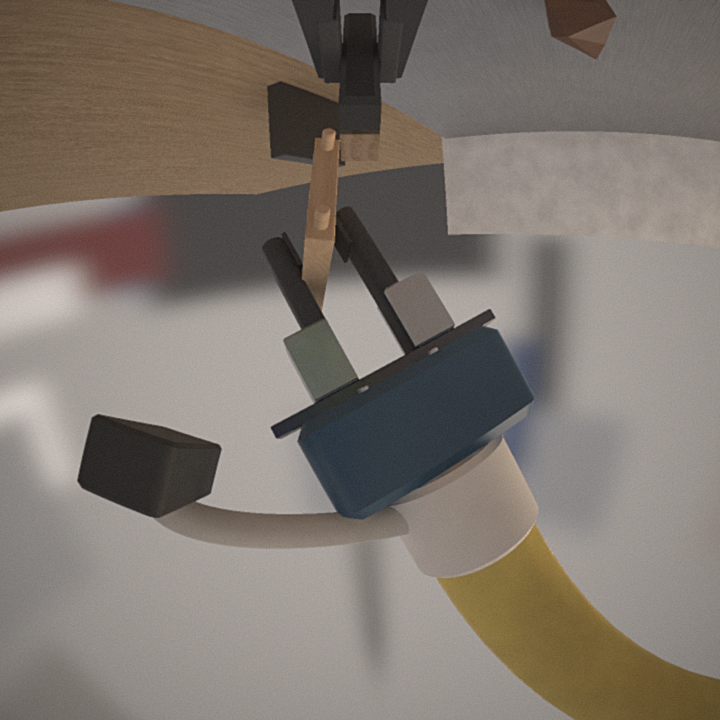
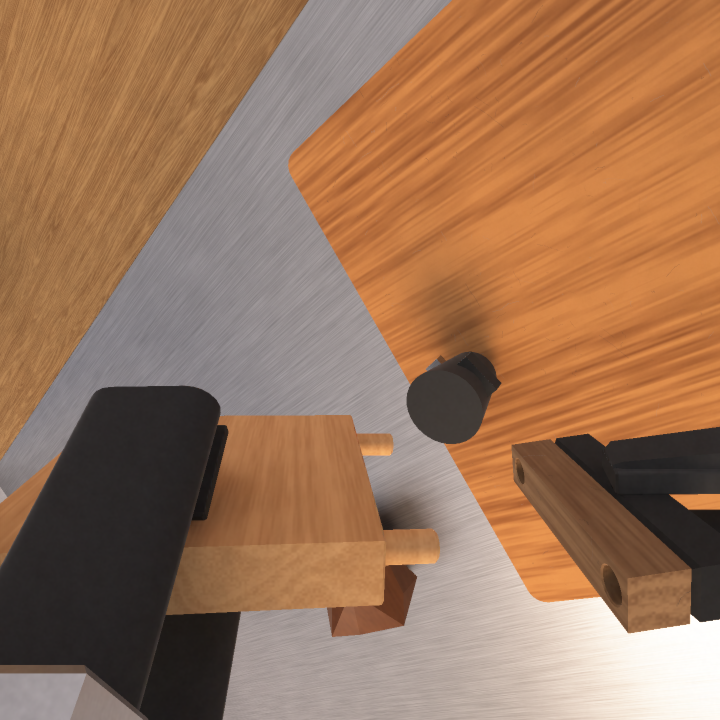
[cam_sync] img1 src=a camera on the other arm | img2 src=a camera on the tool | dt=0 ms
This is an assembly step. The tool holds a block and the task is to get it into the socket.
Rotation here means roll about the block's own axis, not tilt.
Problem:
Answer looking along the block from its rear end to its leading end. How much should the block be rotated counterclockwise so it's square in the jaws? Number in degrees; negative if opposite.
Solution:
-30.1
